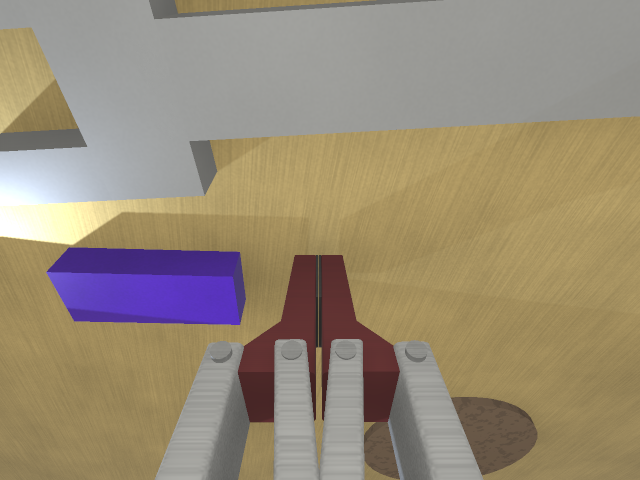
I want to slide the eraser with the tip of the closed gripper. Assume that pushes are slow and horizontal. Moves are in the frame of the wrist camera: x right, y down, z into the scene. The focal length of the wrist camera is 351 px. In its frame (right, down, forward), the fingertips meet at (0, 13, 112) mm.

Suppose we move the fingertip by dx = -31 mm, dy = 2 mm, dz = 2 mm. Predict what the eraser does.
It slides along with almost no turn.
